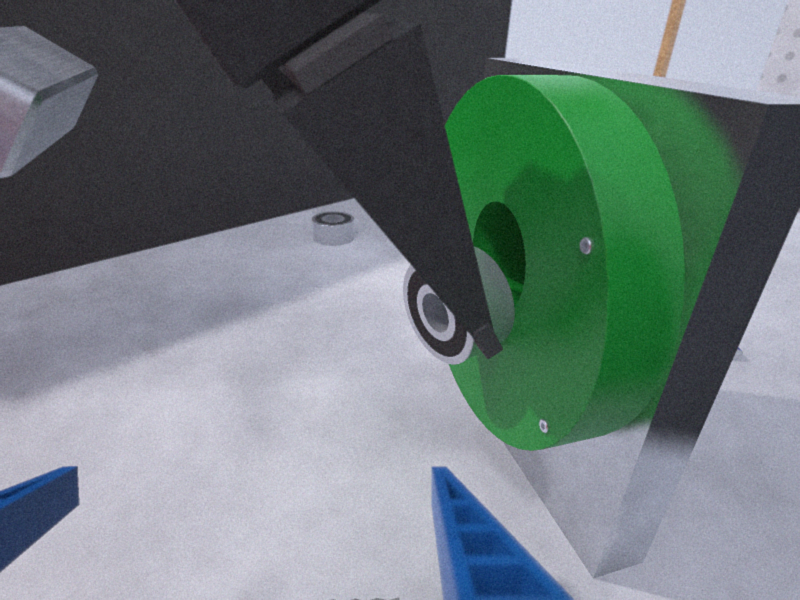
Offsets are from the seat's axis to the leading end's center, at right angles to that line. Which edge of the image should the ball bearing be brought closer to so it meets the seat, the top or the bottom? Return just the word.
top
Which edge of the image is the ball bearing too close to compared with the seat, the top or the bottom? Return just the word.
bottom
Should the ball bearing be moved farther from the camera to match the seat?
No
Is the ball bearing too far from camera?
Yes
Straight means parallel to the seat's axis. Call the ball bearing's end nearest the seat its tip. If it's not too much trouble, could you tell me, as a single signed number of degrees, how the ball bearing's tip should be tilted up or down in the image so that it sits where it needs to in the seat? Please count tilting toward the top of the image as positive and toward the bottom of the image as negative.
-12°
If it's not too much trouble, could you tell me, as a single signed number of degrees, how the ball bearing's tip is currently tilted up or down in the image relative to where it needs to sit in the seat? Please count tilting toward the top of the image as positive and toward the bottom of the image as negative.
+12°
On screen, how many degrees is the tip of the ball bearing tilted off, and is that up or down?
12°, up
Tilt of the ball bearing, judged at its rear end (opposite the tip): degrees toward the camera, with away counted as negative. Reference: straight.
14°
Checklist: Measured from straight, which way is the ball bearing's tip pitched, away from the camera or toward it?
The tip is pitched 14° away from the camera.
